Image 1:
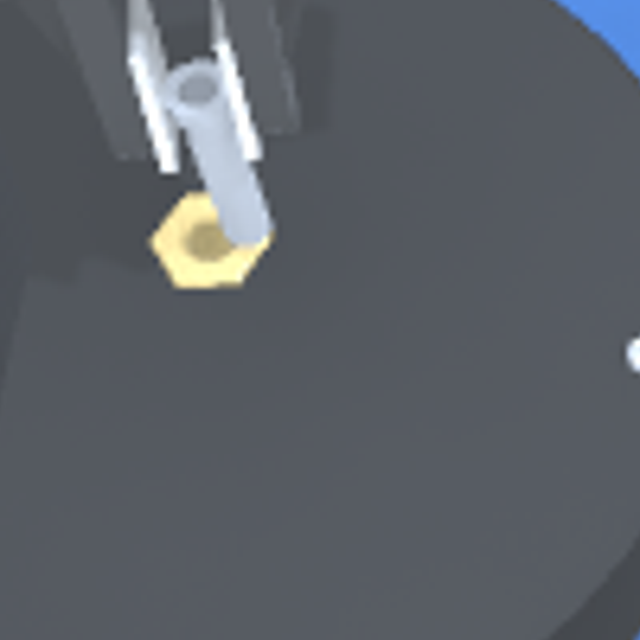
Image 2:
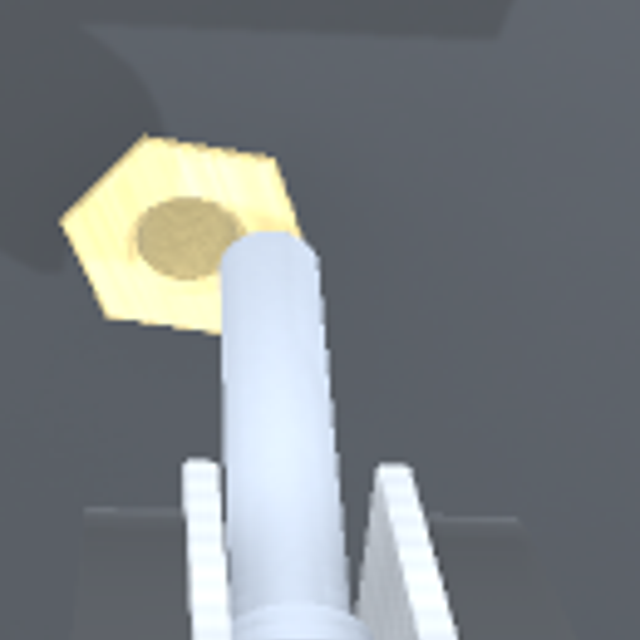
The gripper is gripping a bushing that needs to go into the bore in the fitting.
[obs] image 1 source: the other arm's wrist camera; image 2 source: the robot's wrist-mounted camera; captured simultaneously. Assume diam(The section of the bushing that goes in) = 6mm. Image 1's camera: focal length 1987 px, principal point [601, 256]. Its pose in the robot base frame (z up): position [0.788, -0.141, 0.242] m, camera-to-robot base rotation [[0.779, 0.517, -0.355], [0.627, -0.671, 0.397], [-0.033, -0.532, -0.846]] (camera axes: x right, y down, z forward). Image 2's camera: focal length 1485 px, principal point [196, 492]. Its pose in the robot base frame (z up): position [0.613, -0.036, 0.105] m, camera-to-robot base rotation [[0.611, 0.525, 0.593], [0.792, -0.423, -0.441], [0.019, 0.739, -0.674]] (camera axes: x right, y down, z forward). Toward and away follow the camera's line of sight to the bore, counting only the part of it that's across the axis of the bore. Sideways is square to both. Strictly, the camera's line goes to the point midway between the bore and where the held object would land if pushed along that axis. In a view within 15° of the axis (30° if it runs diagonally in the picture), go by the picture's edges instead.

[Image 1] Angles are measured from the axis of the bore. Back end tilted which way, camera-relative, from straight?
Toward the camera.
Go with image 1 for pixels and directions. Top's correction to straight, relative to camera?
1.8° away from the camera.
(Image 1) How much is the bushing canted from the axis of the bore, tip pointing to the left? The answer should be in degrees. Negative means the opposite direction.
-0.8
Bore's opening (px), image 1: [210, 236]
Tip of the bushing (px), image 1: [247, 227]
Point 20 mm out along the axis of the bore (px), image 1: [176, 145]
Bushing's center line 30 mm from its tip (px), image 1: [197, 90]
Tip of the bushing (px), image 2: [268, 269]
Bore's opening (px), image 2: [187, 248]
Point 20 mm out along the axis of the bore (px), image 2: [192, 489]
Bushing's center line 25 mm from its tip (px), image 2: [289, 601]
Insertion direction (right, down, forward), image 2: [-0.02, -0.74, 0.67]
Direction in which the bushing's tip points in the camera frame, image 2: [-0.01, -0.76, 0.65]
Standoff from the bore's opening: 1 mm
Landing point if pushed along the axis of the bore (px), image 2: [267, 255]
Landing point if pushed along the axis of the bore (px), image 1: [249, 232]
